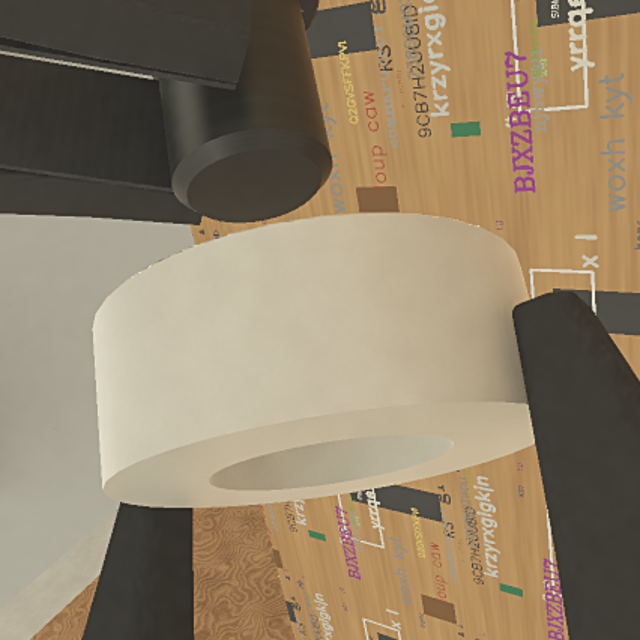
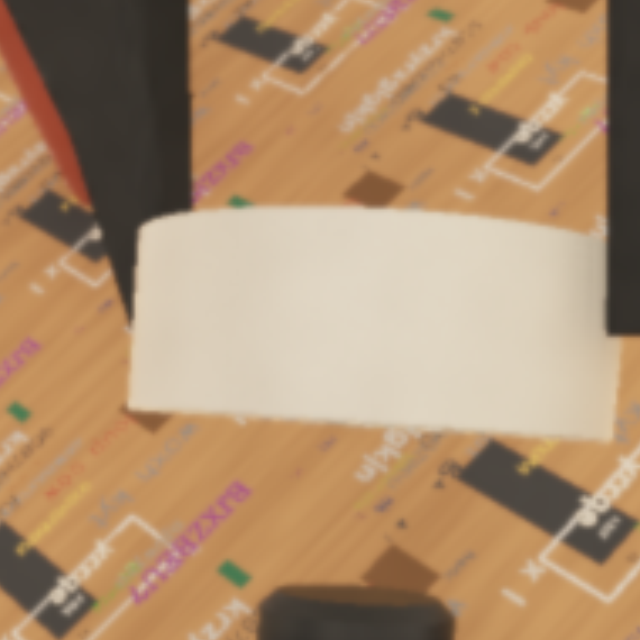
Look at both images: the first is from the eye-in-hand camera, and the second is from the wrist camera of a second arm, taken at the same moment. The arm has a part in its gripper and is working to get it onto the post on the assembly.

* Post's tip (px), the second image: (357, 593)
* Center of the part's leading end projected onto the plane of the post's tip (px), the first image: (283, 189)
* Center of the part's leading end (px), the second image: (364, 425)
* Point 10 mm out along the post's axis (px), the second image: (363, 508)
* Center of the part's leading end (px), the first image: (306, 315)
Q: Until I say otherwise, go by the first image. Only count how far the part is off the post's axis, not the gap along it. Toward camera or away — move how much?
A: 1 mm toward the camera.
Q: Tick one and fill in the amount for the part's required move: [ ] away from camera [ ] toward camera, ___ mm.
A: Toward camera, 1 mm
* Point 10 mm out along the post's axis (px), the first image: (265, 251)
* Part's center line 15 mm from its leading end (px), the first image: (324, 423)
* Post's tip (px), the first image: (254, 189)
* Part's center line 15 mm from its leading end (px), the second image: (375, 298)
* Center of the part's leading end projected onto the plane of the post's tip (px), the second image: (354, 589)
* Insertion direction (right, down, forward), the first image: [-0.15, -0.93, 0.35]
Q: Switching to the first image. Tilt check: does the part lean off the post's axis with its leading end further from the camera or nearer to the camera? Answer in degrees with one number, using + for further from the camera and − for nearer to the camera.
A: -0.6
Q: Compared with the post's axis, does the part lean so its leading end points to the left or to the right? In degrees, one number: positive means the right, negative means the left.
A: 1.0
